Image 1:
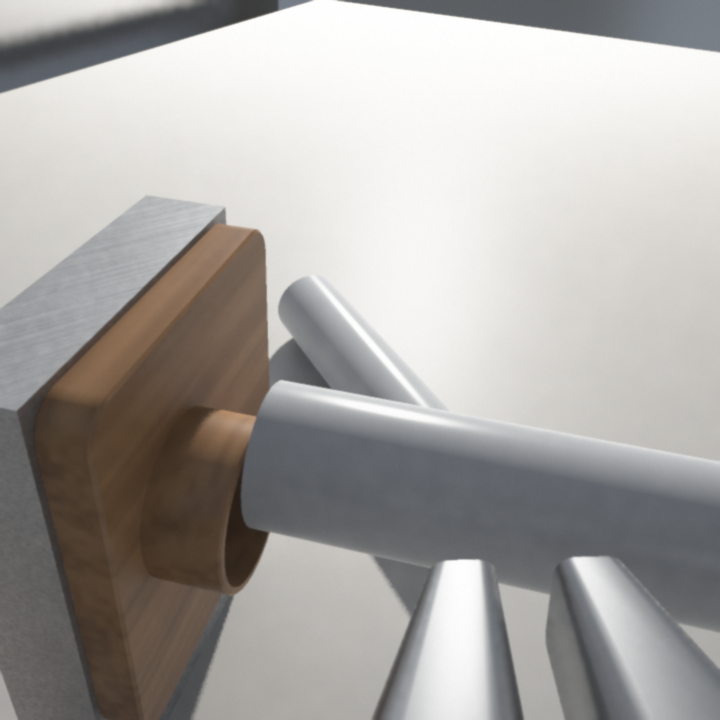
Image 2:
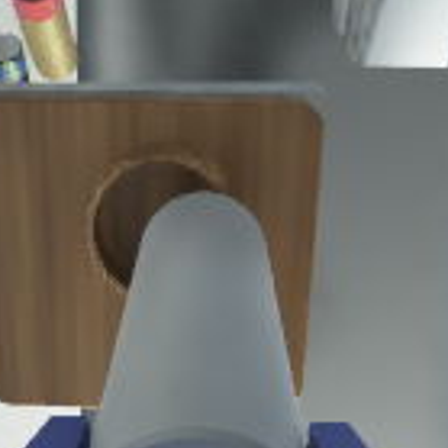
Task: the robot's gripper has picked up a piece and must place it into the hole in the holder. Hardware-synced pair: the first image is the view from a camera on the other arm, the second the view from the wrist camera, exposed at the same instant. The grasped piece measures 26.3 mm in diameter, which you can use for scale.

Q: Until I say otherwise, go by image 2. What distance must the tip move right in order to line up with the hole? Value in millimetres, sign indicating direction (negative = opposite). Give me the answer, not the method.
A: -9
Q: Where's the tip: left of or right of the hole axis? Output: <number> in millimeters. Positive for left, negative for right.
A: -9
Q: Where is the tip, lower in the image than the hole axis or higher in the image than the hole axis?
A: lower
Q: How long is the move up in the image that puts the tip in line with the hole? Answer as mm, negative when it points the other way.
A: 5
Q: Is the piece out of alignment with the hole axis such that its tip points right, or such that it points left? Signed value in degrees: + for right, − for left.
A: 0
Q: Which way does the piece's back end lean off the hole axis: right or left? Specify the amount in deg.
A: 0°
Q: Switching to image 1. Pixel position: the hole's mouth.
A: [255, 506]
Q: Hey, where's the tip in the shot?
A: [268, 453]
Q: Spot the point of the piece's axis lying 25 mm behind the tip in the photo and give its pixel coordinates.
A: [407, 481]
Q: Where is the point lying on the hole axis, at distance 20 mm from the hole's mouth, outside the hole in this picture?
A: [364, 530]
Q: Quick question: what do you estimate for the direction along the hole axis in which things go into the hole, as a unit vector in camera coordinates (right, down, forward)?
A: [-0.97, -0.17, 0.18]
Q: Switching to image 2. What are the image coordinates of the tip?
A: [202, 256]
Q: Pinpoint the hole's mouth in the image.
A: [161, 231]
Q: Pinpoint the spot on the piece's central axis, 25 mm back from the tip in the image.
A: [201, 292]
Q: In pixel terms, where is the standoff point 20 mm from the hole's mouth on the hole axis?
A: [156, 257]
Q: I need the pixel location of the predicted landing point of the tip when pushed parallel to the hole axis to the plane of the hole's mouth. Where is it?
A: [202, 254]
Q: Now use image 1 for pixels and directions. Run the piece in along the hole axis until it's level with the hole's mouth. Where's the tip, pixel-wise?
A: [263, 452]
